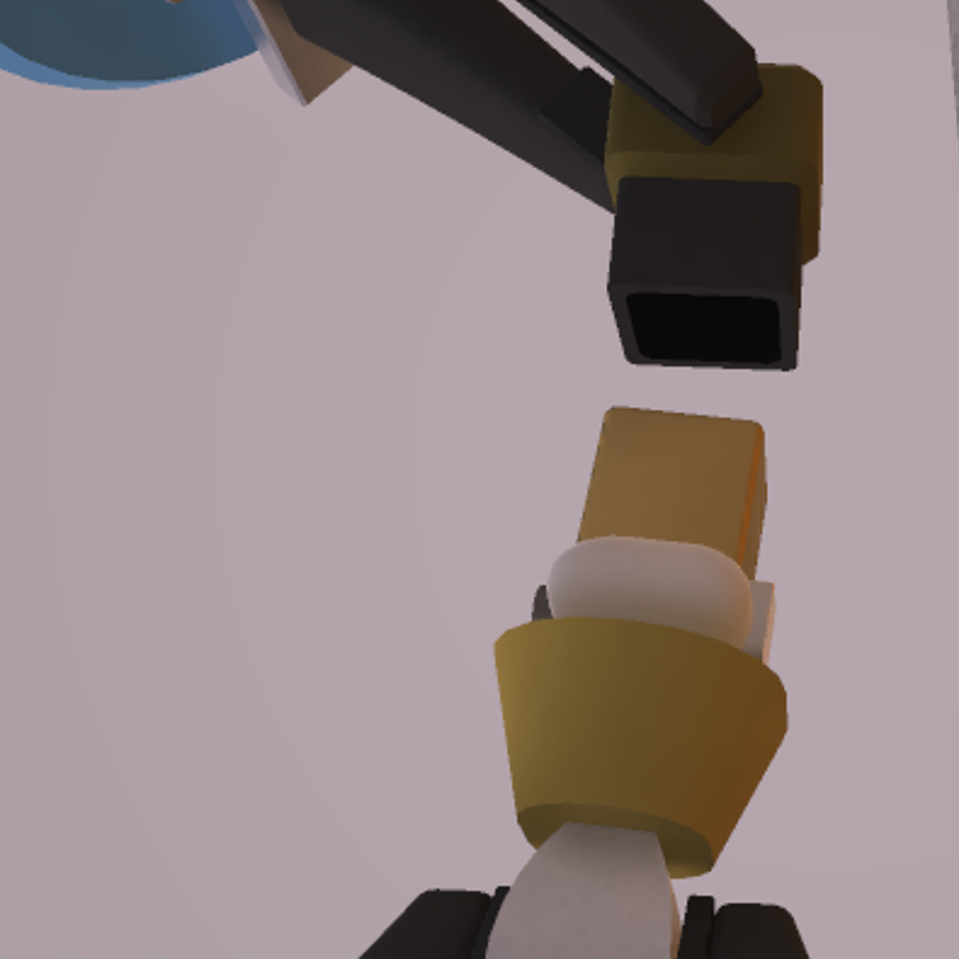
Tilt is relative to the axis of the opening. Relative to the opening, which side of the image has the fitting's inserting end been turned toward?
Right

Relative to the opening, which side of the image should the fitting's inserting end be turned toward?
Left

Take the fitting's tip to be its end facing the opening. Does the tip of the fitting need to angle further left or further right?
Further left

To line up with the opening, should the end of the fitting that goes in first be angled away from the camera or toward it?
toward

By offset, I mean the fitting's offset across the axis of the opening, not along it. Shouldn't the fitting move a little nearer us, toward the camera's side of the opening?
No

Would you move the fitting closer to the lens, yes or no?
No

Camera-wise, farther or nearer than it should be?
Nearer
